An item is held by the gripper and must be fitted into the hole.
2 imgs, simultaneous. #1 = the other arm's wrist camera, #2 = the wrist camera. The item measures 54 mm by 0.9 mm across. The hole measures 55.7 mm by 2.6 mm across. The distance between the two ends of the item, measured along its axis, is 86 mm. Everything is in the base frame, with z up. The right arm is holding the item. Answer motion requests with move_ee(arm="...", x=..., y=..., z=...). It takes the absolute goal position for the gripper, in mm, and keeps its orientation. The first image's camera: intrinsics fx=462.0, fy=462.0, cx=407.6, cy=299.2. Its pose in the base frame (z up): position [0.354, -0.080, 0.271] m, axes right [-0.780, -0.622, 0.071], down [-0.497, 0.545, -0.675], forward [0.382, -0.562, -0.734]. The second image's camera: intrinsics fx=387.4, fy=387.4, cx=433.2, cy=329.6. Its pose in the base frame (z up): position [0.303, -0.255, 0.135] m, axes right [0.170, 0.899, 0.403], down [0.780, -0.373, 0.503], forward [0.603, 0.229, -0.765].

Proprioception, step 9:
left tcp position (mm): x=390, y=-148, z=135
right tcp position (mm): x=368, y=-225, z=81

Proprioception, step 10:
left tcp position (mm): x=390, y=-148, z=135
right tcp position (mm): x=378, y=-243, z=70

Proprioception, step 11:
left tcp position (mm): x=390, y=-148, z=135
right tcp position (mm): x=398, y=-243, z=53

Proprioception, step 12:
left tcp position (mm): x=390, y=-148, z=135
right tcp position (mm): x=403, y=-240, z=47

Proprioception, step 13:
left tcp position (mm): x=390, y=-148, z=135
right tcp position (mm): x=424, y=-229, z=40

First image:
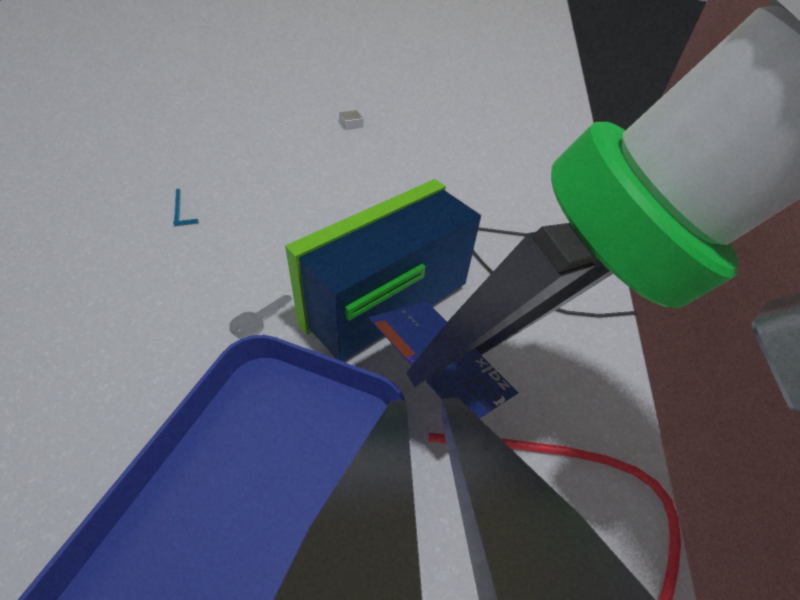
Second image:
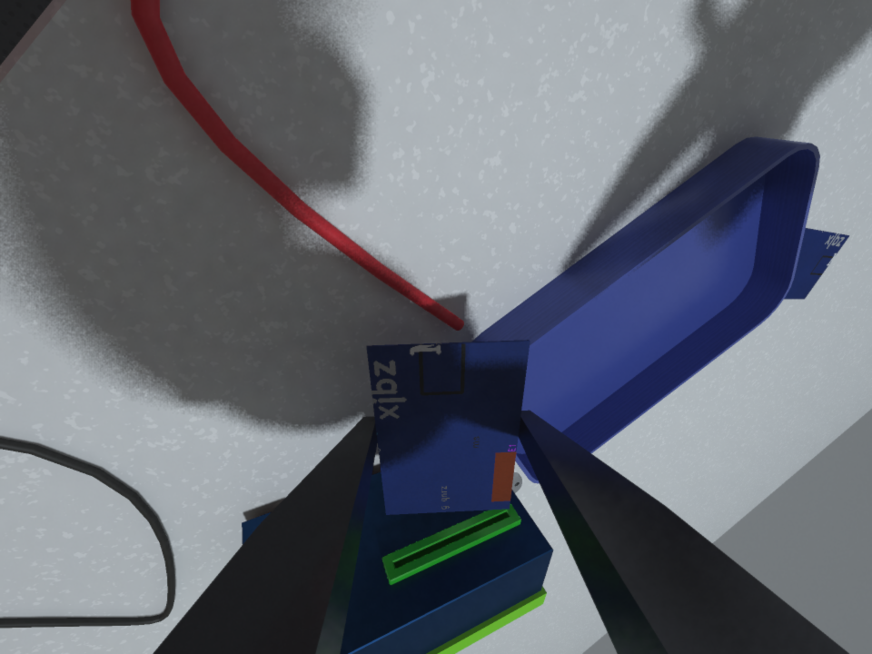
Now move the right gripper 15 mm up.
move_ee(arm="right", x=424, y=-229, z=55)
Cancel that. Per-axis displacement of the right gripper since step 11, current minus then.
x=26, y=14, z=-13
